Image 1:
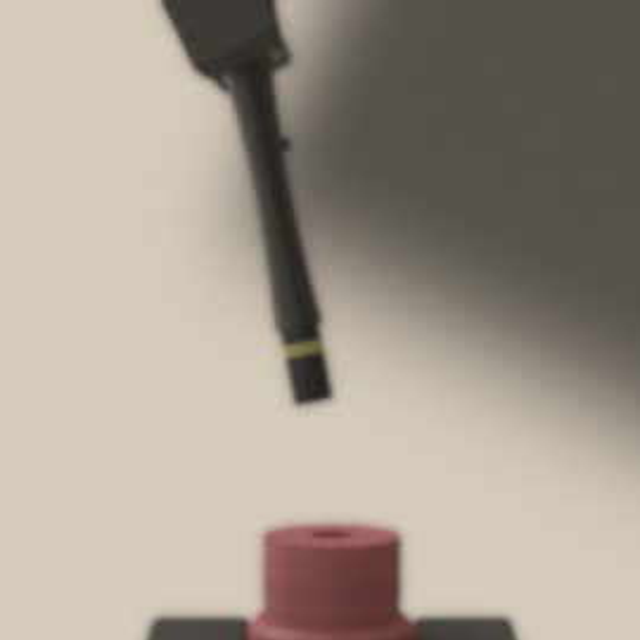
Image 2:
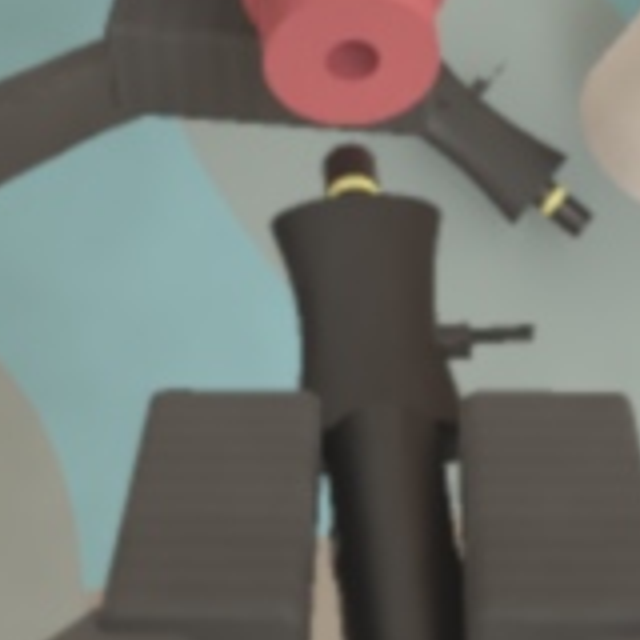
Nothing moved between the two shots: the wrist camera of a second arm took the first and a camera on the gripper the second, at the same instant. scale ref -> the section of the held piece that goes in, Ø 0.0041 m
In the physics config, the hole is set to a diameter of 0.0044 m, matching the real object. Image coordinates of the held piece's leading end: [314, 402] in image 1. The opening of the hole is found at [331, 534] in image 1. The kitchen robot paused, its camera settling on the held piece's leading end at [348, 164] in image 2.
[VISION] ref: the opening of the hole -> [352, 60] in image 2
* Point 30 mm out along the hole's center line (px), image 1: [331, 229]
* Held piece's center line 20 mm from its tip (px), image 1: [273, 196]
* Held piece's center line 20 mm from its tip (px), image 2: [368, 327]
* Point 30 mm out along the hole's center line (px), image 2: [379, 346]
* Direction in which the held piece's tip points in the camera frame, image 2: [-0.07, -0.60, 0.80]
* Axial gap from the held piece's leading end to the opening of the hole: 13.3 mm
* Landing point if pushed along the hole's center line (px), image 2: [338, 45]
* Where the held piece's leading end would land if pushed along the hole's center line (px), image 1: [314, 536]

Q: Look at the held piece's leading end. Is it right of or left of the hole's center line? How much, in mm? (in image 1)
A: 1.8 mm left

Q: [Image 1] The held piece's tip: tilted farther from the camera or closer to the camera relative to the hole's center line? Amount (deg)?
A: 0.8 degrees closer

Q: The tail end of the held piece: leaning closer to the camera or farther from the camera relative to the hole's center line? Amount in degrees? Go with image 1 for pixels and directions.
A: 0.8 degrees farther

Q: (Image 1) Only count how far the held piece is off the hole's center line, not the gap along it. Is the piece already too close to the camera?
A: Yes

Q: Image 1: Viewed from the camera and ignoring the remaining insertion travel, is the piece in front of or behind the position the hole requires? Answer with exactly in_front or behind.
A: in_front

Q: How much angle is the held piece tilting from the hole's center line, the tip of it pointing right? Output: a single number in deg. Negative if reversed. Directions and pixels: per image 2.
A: -1.1
